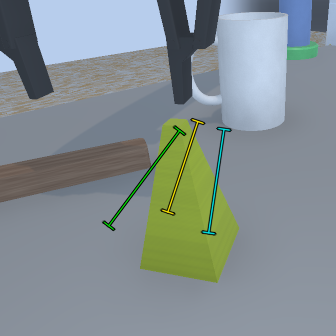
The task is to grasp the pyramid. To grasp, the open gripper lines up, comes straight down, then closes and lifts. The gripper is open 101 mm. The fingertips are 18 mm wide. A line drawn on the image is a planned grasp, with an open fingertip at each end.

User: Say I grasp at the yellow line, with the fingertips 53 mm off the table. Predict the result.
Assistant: It's held firmly, and lifts cleanly.
